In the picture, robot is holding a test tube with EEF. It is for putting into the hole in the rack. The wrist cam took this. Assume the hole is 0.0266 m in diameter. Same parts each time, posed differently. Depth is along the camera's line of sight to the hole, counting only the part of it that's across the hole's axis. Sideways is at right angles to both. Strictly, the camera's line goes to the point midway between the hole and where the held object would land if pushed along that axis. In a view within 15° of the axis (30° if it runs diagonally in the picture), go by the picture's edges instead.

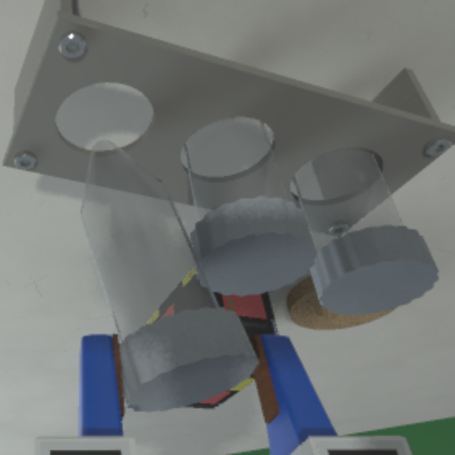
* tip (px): (102, 147)
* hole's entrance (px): (104, 122)

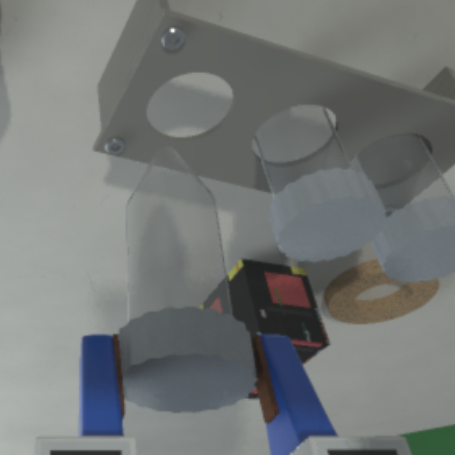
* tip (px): (165, 154)
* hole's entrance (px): (189, 109)

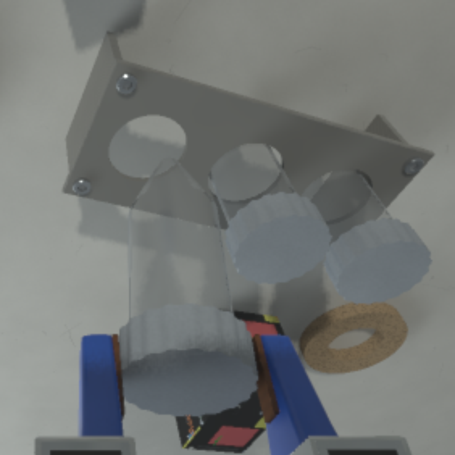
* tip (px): (168, 165)
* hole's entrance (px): (147, 150)

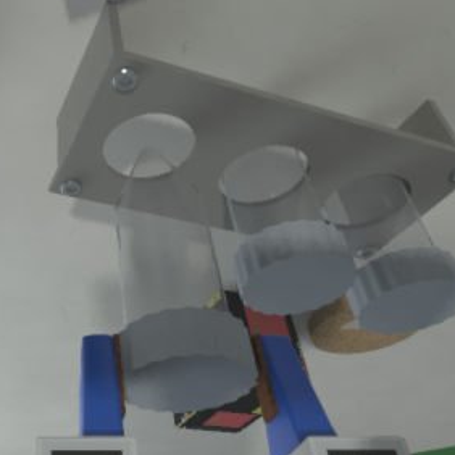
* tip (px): (149, 153)
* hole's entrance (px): (149, 150)

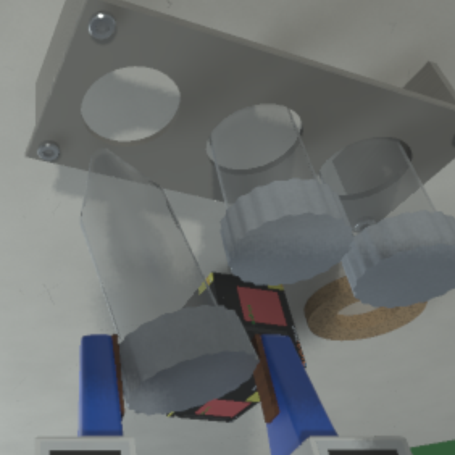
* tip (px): (100, 156)
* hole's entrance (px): (130, 109)

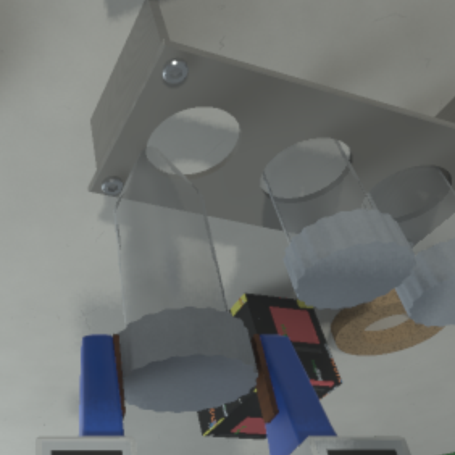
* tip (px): (149, 153)
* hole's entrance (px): (193, 145)

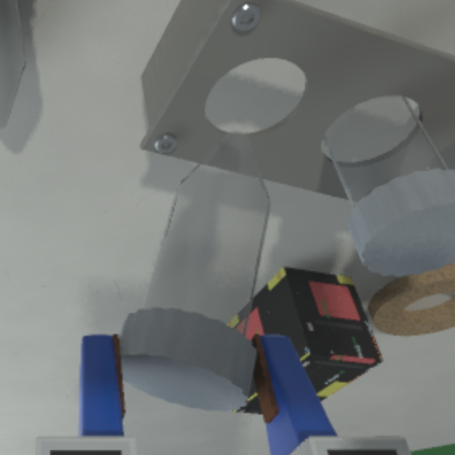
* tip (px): (237, 138)
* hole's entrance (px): (255, 101)

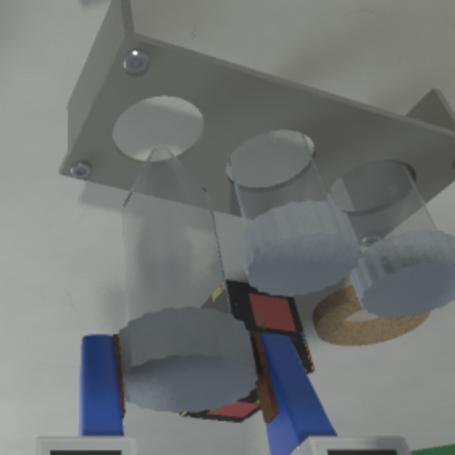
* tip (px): (160, 154)
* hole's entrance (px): (158, 133)
